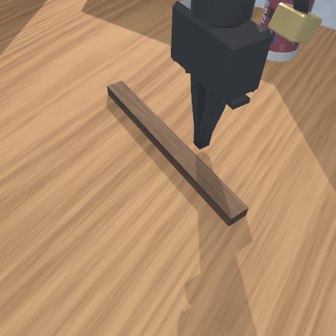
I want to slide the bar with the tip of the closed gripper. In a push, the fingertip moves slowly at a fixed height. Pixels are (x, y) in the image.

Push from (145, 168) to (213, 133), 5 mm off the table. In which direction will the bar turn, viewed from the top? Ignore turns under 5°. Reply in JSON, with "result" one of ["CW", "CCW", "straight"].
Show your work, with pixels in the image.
In the image, it goes mostly right.
The center of mass is at (166, 141).
The push's line passes below the center of mass.
Pushing right, below the center of mass, turns it counterclockwise.
Answer: {"result": "CCW"}
